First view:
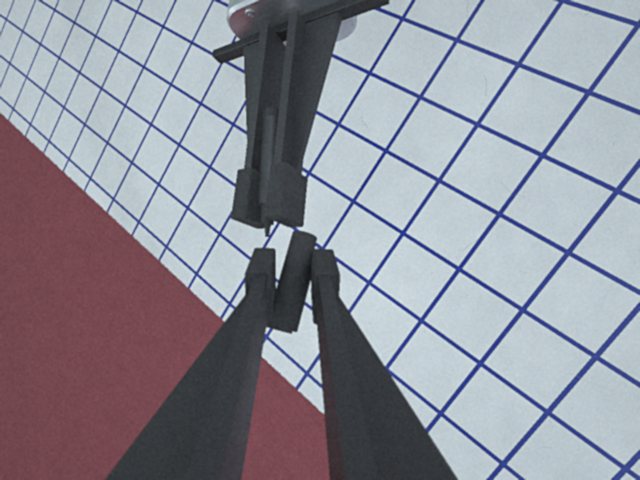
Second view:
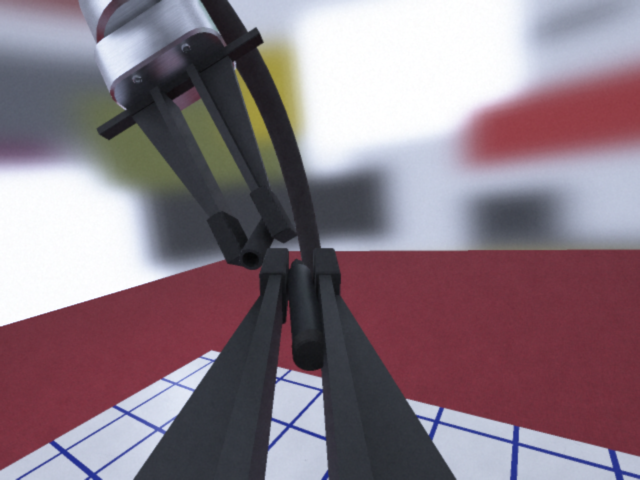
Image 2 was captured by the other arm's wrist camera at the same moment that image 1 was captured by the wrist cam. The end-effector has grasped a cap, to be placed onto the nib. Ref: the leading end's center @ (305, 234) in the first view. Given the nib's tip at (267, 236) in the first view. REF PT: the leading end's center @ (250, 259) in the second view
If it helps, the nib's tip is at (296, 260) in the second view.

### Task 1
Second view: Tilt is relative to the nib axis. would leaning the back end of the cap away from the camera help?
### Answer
yes
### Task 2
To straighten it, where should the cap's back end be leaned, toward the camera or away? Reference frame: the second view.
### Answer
It should be leaned away from the camera.
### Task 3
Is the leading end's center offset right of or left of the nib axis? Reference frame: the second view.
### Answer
left
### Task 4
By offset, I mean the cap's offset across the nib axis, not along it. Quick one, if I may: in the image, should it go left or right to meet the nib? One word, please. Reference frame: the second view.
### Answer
right
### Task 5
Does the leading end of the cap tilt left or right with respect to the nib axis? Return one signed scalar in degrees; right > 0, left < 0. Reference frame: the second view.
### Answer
-11
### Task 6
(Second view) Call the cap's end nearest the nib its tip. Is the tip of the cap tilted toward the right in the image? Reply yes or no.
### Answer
no
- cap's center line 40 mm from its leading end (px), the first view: (281, 318)
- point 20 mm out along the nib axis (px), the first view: (265, 275)
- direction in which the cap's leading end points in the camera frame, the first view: [0.25, -0.93, 0.27]
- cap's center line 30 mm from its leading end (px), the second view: (264, 233)
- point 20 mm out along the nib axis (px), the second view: (294, 247)
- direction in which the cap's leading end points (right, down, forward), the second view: [-0.10, 0.42, -0.90]
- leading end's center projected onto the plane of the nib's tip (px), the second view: (250, 260)
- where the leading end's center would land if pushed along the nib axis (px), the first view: (305, 231)
